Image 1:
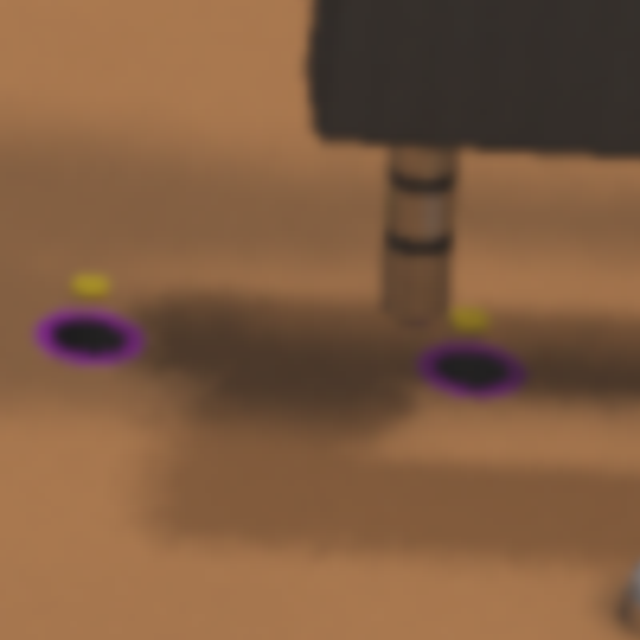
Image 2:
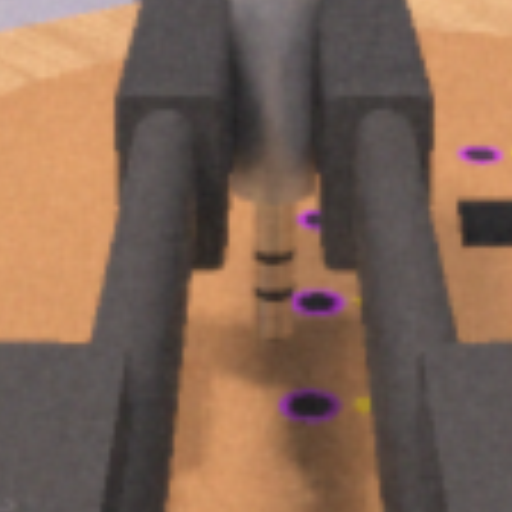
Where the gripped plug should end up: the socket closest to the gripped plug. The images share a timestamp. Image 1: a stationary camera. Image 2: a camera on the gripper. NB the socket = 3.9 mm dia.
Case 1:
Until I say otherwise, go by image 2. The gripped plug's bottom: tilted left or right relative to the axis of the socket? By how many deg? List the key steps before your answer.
Bottom at (273, 335)
30 mm back along its center line: (274, 8)
If it were straight, that would be at (273, 13)
The difference has a component of 0.7 px right
At about 12.17 px/mm, that's 0.7 / 12.17 = 0.1 mm
Its tail end leans asin(0.1 / 30) = 0° that way
Answer: 0 deg
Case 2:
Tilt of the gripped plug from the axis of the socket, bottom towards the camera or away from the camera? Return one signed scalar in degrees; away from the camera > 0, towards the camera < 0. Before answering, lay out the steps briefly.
Bottom at (273, 335)
30 mm back along its center line: (274, 8)
If it were straight, that would be at (273, 13)
The difference has a component of 5.9 px away from the camera
At about 3.69 px/mm, that's 5.9 / 3.69 = 1.6 mm
Its tail end leans asin(1.6 / 30) = 3° that way, so its bottom points towards the camera
Answer: -3
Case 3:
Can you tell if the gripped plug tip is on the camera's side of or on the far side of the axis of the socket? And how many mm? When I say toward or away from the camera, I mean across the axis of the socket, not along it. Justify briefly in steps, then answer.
Image 2: bottom at (273, 335), socket at (310, 405)
Image 1: bottom at (413, 312), socket at (471, 370)
Let g be the gap along the axis, d the offset away from image 2's camera, and s the offset to the right in image 2
s ≈ -3.3 mm
In image 2 it looks 6.2 mm out along the axis: 0.85 g + 0.53 d + 0.01 s = 6.2
In image 1 it looks -3.2 mm across the axis (right is positive): -0.99 d - 0.13 s = -3.2
Solving: g = 5.0 mm, d = 3.7 mm
Answer: far side, 3.7 mm
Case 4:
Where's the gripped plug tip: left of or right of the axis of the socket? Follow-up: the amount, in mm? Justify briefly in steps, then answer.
Bottom at (273, 335), socket at (310, 405)
Gap along the axis ≈ 5.1 mm
Pushed straight in, it lands at (273, 384)
Its miss has a component of 37.1 px left
Scale that way ≈ 11.22 px/mm
Offset = 37.1 / 11.22 = 3.3 mm
Answer: left, 3.3 mm
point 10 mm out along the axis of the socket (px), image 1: (494, 199)
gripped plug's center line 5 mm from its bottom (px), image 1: (419, 225)
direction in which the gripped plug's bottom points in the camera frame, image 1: [0.02, 0.86, 0.51]
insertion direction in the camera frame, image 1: [-0.04, 0.85, 0.52]
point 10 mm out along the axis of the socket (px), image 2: (311, 306)
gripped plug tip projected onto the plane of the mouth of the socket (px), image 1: (402, 399)
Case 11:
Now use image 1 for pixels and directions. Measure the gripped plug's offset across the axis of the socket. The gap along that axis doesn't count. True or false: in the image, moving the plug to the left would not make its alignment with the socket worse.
False
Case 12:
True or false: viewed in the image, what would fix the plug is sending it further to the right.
True
